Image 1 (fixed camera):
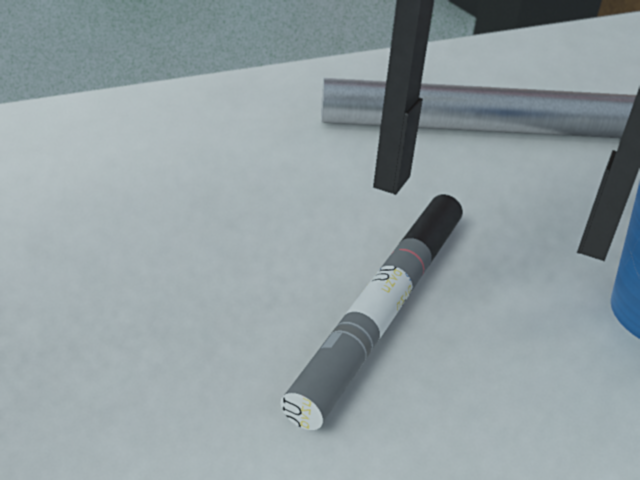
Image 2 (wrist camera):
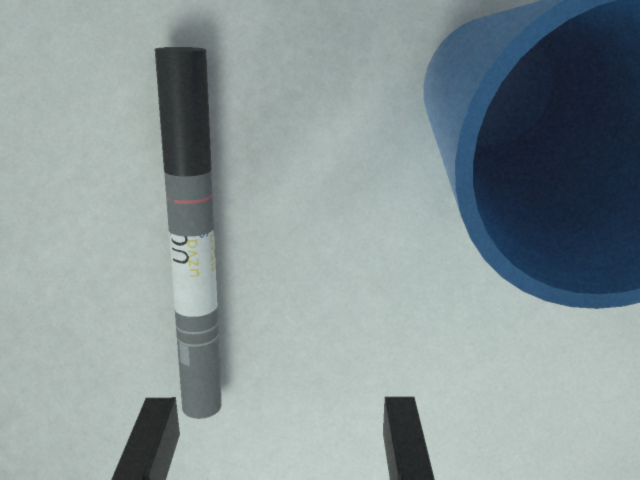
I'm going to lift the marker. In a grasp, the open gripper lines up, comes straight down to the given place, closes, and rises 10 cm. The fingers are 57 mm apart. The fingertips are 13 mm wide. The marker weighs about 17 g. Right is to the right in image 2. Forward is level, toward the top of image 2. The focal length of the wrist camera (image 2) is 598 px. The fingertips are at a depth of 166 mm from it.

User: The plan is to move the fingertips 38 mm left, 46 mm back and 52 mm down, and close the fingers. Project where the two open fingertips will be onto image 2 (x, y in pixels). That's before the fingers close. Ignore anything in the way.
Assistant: (119, 426) and (267, 425)

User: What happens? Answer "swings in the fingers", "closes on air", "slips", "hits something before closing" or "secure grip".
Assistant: closes on air

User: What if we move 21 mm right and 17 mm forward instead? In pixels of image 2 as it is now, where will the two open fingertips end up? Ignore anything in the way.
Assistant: (250, 364) and (463, 363)

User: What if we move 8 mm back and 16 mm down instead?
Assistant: (191, 401) and (377, 400)

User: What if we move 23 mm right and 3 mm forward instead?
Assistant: (260, 405) and (467, 404)

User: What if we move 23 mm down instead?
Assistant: (194, 366) and (375, 366)
